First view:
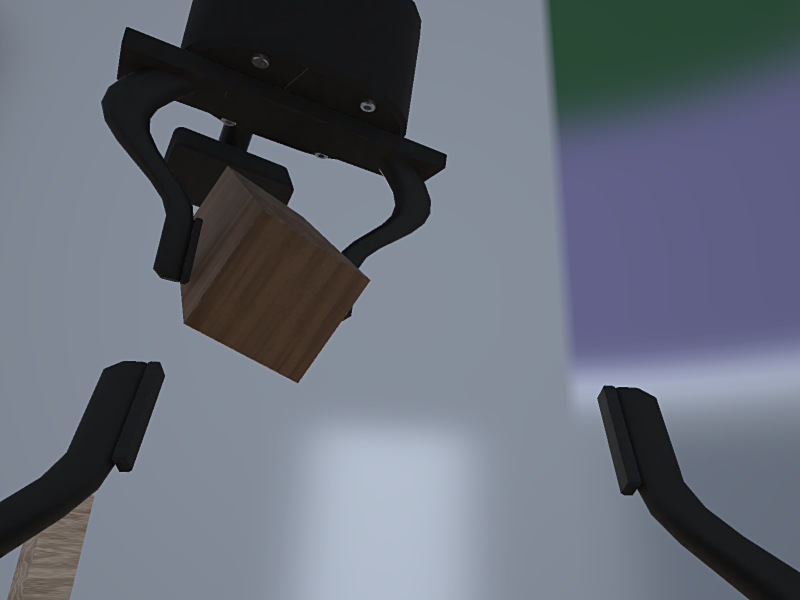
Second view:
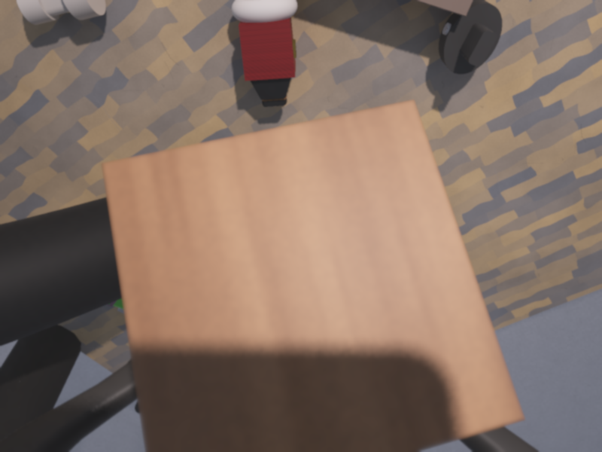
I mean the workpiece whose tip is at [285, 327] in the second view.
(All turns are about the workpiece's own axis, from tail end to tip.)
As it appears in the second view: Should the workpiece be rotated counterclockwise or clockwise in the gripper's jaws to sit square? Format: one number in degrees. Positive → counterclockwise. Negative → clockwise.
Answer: -17

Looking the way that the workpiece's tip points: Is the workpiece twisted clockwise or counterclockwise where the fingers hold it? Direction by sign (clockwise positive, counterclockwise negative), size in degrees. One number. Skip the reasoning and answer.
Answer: -17

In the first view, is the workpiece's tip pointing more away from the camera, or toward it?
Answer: Toward

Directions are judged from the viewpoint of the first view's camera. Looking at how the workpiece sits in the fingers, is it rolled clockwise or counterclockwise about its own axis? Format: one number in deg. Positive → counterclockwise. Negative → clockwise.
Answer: -17
